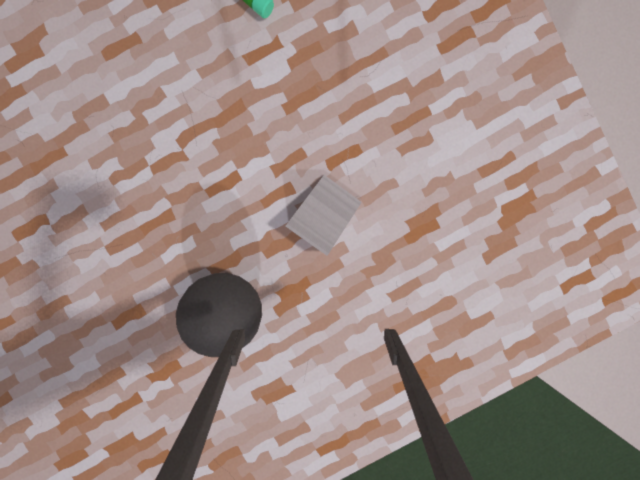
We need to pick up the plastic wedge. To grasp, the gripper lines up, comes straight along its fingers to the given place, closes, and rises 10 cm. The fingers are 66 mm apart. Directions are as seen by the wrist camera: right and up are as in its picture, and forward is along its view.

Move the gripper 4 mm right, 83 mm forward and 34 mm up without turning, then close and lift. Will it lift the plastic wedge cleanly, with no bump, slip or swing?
No

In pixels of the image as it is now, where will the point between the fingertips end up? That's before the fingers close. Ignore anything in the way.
[321, 253]

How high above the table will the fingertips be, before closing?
15 mm
